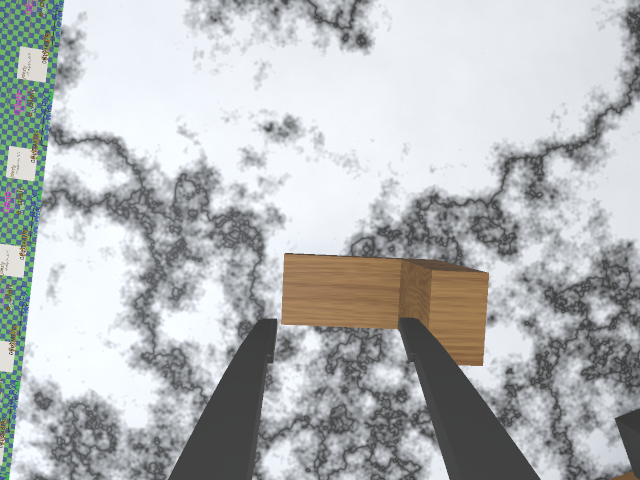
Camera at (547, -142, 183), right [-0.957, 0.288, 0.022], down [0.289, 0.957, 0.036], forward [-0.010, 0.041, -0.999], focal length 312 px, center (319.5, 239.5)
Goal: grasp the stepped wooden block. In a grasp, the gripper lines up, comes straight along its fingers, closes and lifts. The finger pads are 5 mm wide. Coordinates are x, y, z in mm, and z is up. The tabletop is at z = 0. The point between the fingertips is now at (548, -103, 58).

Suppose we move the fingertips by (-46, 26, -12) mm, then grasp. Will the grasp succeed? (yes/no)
yes

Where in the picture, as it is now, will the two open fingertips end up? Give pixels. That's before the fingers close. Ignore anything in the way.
(395, 339) and (504, 338)
